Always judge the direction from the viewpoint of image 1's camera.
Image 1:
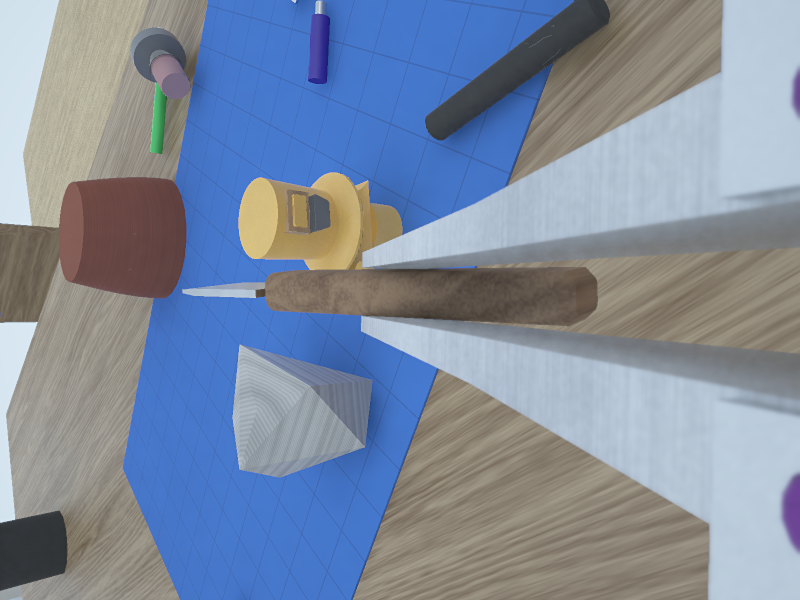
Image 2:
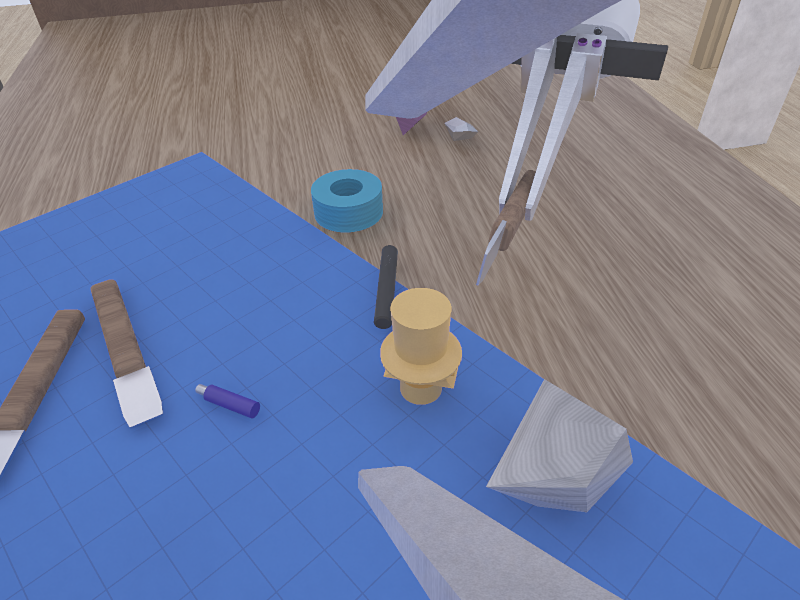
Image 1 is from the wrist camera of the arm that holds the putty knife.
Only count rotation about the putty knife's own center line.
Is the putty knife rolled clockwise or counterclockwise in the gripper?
counterclockwise
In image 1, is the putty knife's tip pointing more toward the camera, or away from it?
away
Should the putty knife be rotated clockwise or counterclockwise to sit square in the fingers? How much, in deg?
clockwise, 7°
